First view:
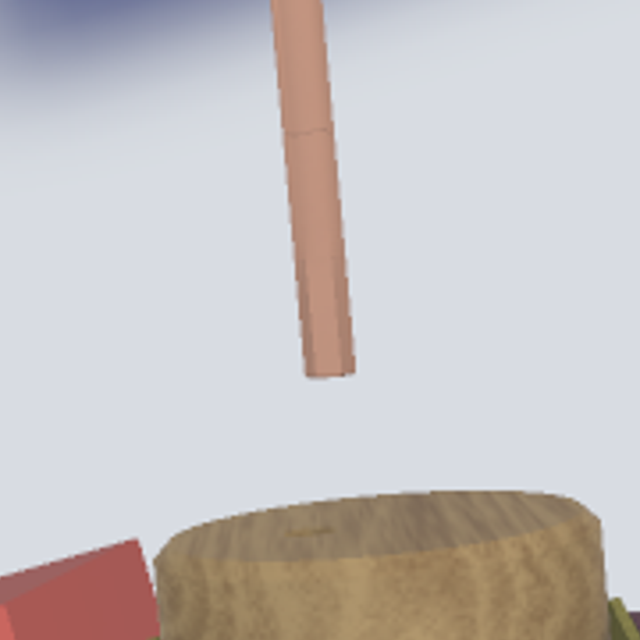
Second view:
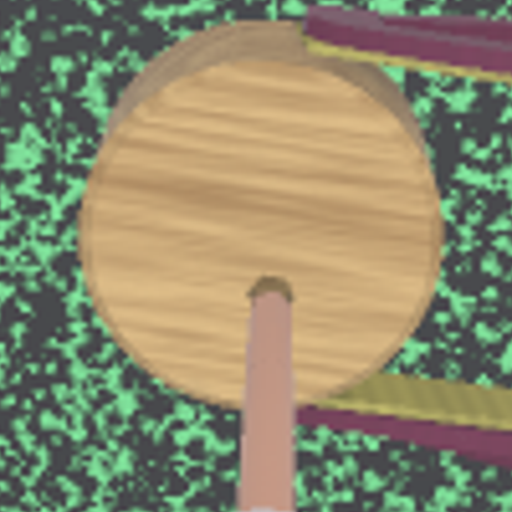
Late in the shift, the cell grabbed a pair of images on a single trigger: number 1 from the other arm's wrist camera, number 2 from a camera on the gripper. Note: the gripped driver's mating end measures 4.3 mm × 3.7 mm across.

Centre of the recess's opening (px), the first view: [310, 531]
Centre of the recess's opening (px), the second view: [270, 296]
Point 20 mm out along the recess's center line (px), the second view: [269, 363]
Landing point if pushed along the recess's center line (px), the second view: [271, 270]
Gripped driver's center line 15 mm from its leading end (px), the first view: [314, 197]
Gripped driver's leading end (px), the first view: [330, 376]
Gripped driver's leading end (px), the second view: [270, 310]
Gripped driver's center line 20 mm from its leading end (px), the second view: [269, 382]
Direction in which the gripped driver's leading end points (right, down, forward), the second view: [0.01, -0.32, 0.95]
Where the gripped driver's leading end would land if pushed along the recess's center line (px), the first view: [344, 527]
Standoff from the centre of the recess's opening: 13 mm

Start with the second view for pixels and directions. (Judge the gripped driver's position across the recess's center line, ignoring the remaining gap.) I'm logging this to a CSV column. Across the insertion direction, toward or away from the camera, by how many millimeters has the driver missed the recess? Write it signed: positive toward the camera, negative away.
3
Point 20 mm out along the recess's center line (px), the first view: [288, 294]
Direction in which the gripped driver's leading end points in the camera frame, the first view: [0.09, 0.99, 0.06]

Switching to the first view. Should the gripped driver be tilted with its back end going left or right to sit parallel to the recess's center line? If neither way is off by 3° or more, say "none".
none

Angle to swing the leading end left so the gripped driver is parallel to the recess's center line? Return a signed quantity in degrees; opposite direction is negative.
0.0
